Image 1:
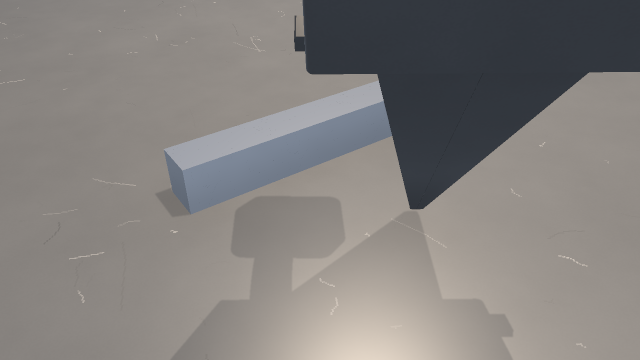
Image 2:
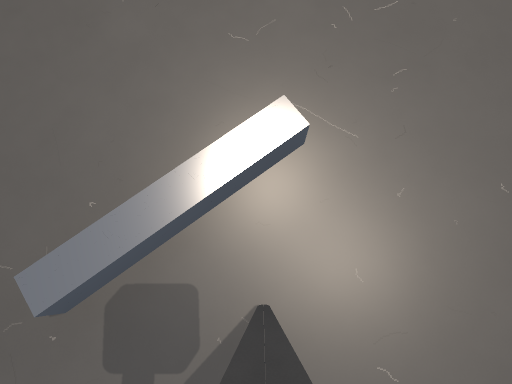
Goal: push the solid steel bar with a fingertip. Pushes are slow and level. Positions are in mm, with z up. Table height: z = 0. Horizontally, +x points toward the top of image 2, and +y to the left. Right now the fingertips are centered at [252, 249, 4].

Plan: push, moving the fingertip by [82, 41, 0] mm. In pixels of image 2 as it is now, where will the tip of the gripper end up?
[195, 165]

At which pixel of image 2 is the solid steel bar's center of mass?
[176, 202]

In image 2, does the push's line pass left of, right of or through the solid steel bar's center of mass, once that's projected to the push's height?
Right of it

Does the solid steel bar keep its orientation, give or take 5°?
No.

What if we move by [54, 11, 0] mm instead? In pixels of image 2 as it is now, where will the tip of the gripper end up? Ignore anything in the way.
[244, 209]

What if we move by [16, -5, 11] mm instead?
[273, 276]
